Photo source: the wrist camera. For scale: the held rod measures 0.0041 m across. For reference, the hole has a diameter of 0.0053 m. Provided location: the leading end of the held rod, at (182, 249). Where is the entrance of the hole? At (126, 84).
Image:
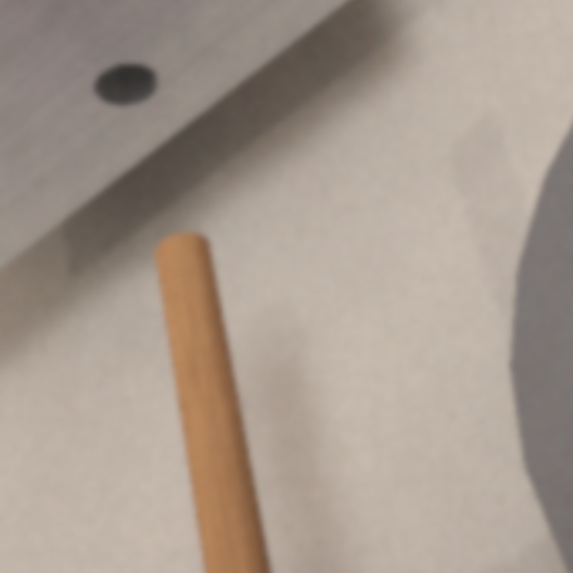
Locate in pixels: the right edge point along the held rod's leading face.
(209, 243)
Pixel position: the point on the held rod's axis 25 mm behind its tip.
(235, 554)
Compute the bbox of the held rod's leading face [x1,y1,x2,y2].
[154, 232, 209, 265]
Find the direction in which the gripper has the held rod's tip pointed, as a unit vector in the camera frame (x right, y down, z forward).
[-0.30, -0.71, 0.64]
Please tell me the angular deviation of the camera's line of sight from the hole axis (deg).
48 degrees
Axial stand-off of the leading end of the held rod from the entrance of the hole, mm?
18.2 mm
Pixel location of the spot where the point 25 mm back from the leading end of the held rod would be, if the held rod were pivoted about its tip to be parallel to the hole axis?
(235, 554)
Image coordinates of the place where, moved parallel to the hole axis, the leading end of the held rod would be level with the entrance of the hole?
(152, 77)
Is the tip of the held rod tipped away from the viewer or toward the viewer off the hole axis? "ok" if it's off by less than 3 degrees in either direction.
ok
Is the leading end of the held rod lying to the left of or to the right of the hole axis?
right
